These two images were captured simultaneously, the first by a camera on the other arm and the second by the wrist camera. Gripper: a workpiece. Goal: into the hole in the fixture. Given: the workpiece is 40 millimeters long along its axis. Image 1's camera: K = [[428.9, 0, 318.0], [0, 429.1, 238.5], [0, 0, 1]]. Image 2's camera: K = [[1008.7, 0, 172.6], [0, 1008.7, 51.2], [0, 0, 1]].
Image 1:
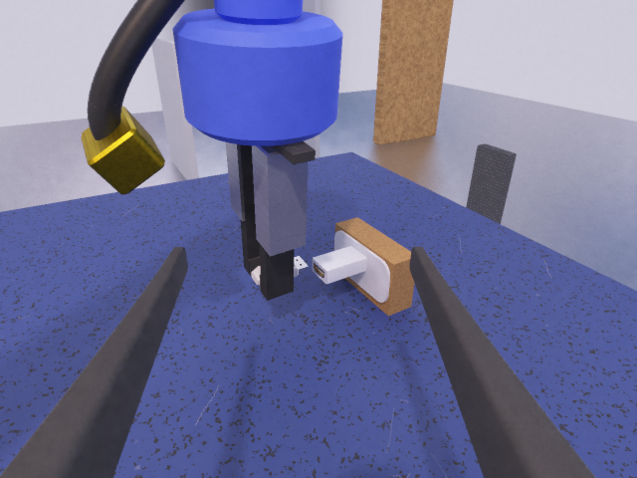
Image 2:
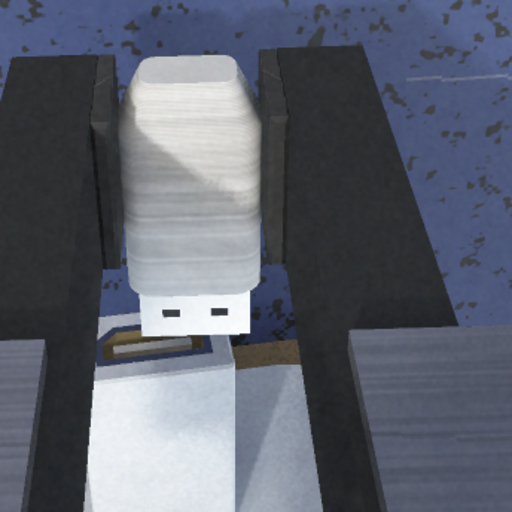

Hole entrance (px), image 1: (318, 270)
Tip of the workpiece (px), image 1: (303, 263)
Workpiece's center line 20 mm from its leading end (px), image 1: (279, 270)
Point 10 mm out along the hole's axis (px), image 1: (307, 274)
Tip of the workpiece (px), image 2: (195, 323)
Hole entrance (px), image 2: (152, 341)
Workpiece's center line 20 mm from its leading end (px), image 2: (192, 205)
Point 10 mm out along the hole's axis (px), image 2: (149, 290)
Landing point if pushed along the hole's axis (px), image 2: (197, 375)
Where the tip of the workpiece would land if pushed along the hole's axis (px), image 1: (315, 259)

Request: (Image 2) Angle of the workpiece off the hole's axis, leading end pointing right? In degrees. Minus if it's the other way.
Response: 0

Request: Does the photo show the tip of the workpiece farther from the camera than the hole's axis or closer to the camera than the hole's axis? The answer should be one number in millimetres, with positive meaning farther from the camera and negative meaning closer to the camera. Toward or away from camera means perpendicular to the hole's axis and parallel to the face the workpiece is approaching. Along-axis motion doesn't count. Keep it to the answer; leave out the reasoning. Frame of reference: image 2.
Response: -6.5

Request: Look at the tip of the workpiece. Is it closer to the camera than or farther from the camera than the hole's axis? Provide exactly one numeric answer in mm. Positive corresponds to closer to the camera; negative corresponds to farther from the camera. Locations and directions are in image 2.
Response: 6.5

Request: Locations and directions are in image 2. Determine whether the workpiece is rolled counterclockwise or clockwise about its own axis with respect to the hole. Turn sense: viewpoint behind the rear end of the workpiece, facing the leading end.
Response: Clockwise

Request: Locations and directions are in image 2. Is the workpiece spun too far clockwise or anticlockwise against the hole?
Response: clockwise
